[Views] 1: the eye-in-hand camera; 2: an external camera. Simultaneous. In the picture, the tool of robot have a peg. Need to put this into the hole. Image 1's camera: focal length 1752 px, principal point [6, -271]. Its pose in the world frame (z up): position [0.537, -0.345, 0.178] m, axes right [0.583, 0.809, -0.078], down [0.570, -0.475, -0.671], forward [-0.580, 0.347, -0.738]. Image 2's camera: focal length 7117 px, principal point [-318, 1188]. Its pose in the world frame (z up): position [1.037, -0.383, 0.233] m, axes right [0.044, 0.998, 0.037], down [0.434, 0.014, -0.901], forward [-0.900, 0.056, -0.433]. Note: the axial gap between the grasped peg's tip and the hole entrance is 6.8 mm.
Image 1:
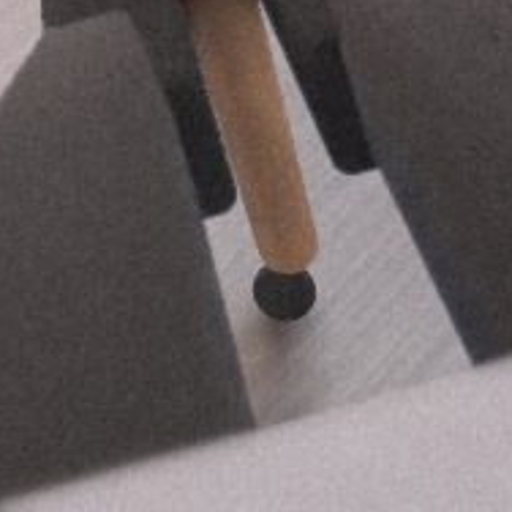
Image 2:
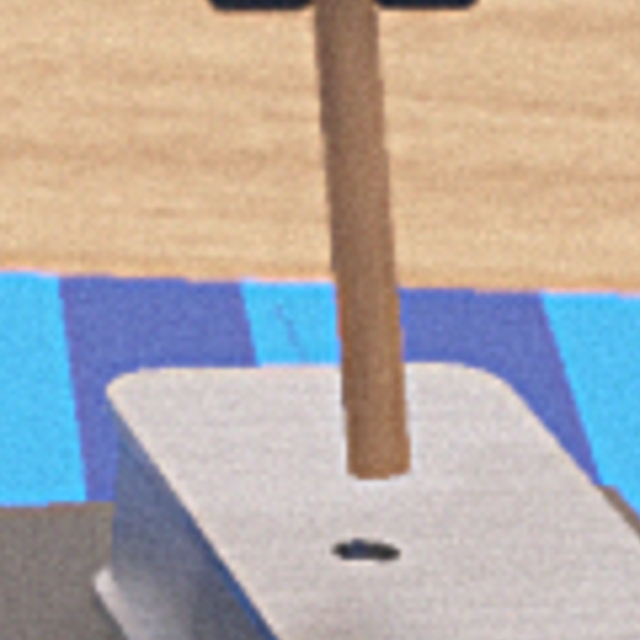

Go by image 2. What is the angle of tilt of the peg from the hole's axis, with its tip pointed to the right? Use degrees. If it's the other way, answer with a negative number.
9
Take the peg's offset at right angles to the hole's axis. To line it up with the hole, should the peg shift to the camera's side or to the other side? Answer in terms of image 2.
the camera's side
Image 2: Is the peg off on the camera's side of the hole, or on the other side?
the other side
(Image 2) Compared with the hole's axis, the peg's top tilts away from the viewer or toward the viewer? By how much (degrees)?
3 degrees away
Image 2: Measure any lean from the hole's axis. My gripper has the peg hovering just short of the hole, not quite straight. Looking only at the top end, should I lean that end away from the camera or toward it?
Toward the camera.
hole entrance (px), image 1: [284, 290]
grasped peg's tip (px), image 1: [287, 244]
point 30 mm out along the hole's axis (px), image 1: [299, 117]
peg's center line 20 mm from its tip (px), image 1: [257, 134]
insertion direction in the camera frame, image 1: [0.08, 0.67, 0.74]
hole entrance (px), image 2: [365, 551]
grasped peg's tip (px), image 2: [379, 470]
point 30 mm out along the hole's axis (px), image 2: [395, 201]
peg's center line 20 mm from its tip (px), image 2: [361, 233]
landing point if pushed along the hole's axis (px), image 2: [373, 548]
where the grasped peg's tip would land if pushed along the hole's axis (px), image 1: [284, 279]
